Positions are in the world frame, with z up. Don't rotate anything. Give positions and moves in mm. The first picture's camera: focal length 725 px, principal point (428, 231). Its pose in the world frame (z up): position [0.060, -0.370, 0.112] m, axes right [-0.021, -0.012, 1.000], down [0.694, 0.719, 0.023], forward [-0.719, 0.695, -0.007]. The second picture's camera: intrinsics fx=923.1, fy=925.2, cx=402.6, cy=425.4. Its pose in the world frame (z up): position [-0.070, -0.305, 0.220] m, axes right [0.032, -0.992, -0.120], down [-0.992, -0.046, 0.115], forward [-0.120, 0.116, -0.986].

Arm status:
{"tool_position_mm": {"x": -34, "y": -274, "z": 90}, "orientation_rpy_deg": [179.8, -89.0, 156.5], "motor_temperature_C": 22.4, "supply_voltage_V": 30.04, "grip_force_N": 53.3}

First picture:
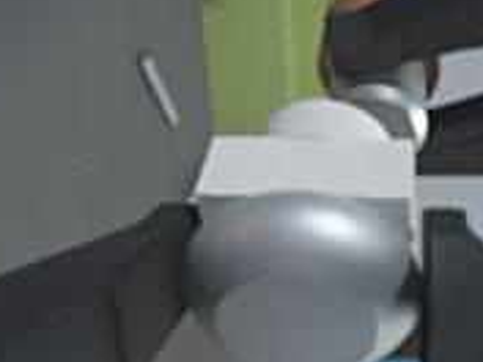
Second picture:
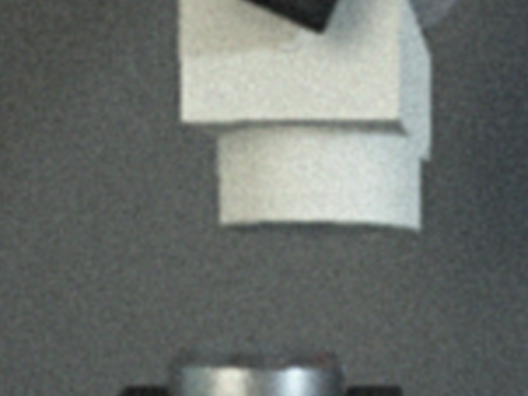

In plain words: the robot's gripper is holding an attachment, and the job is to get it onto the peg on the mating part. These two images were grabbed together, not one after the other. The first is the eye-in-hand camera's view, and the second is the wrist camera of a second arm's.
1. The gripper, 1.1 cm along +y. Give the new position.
{"x": -34, "y": -263, "z": 90}
